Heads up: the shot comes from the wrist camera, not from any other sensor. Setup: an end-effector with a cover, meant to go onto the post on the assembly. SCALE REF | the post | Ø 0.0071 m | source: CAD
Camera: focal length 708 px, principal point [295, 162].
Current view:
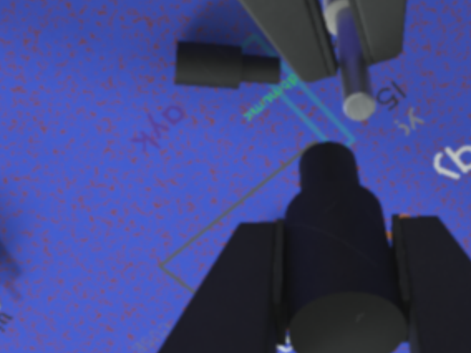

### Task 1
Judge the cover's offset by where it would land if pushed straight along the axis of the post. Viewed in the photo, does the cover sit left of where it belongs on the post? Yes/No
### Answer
Yes

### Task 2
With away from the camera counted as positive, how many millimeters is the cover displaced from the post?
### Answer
6 mm

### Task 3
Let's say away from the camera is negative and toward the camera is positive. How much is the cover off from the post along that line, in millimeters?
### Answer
-6 mm

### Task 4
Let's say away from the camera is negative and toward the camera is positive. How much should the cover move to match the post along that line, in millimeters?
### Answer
+6 mm

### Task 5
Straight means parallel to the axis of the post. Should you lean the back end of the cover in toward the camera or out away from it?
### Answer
toward

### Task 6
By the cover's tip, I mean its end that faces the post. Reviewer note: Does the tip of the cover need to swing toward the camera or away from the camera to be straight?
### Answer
The tip needs to swing 2° away from the camera.

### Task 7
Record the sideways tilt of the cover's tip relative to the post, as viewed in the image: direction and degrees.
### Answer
Left, 2°
